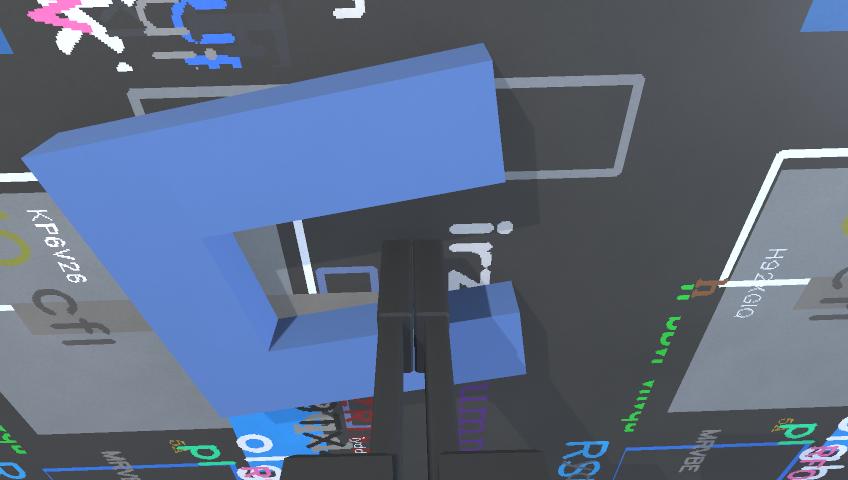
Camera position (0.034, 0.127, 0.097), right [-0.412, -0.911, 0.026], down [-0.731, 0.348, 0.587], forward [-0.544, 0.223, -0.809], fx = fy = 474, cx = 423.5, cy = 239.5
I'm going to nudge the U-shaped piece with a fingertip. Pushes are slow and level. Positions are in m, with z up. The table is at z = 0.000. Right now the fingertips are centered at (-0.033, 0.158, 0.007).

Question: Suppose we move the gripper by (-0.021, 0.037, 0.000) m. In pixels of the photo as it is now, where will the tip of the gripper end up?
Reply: (328, 363)

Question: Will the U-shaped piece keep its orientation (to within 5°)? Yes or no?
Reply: No
